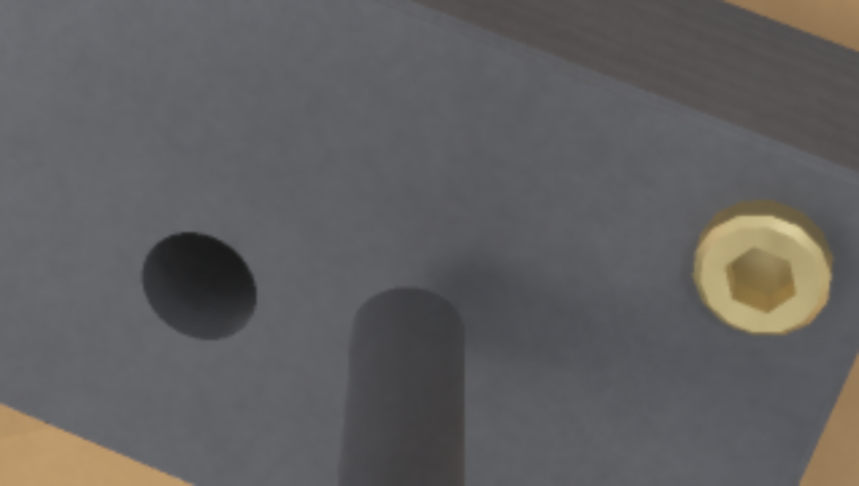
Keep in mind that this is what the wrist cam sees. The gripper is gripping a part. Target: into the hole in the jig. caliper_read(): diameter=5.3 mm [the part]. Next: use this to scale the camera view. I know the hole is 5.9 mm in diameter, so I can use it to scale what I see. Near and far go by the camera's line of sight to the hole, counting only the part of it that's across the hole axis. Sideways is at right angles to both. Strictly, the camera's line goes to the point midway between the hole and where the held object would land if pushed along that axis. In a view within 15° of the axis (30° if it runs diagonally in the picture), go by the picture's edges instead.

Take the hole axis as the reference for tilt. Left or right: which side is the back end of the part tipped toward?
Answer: Right
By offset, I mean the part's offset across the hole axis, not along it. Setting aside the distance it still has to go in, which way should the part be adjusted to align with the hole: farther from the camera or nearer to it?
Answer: Farther
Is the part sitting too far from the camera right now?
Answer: No
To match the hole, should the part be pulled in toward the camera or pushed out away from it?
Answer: Pushed out
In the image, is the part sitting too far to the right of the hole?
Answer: Yes
